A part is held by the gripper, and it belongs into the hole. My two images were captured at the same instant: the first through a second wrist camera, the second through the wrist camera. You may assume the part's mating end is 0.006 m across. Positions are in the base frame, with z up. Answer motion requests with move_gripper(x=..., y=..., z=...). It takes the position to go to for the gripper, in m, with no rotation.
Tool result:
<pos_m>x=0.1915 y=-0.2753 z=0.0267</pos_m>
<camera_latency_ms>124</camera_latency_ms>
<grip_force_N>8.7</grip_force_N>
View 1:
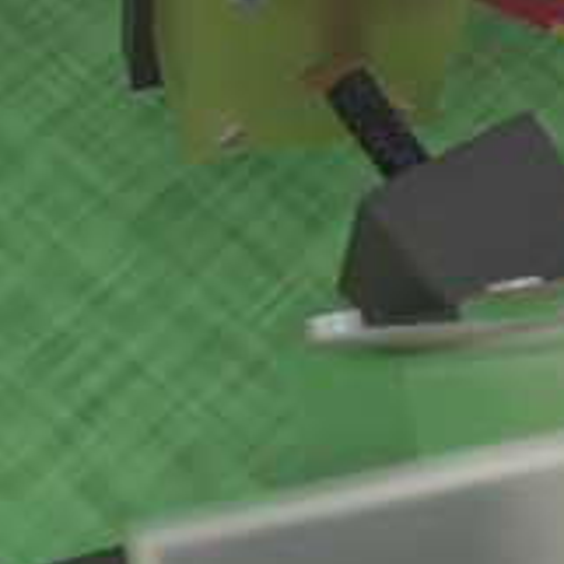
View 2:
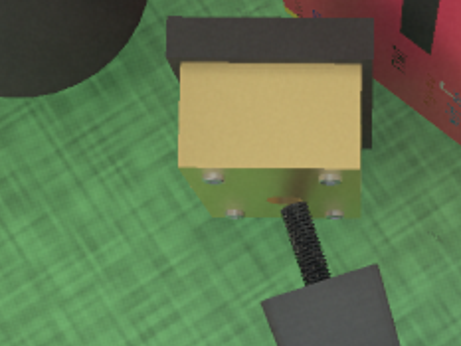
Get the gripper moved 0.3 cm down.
move_gripper(x=0.1915, y=-0.2753, z=0.0237)
